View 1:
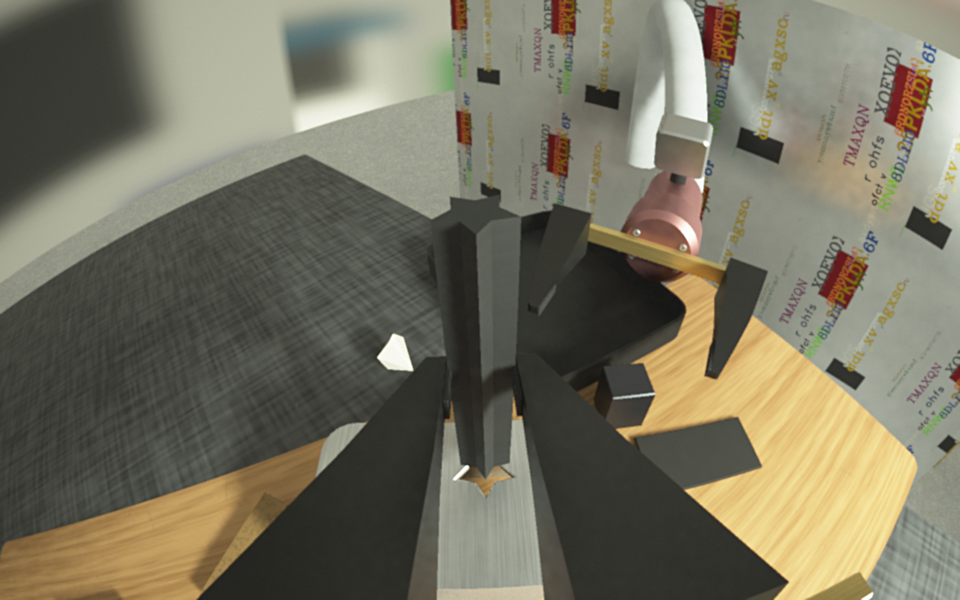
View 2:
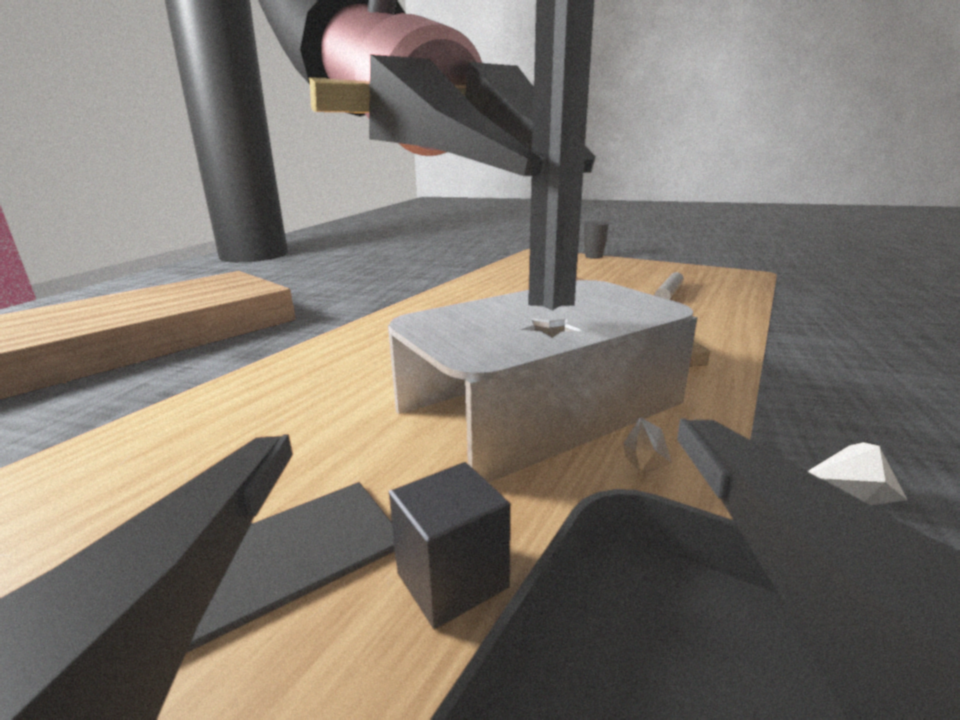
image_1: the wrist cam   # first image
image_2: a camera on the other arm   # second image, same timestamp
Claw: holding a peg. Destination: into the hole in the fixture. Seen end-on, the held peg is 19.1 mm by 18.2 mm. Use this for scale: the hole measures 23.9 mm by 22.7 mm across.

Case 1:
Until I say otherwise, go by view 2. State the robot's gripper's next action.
It's lined up and straight, so slide it straight in.
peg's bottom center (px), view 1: (484, 457)
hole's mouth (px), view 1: (484, 469)
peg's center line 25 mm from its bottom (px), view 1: (483, 423)
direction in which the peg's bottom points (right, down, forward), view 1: [0.03, 0.77, 0.64]
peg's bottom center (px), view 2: (550, 303)
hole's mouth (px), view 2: (550, 326)
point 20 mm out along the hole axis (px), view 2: (552, 280)
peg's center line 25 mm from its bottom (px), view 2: (553, 242)
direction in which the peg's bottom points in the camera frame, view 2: [0.01, 0.92, 0.40]
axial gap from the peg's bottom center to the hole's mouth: 10.3 mm
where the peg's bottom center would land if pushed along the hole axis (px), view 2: (549, 326)
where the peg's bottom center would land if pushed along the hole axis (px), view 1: (485, 469)
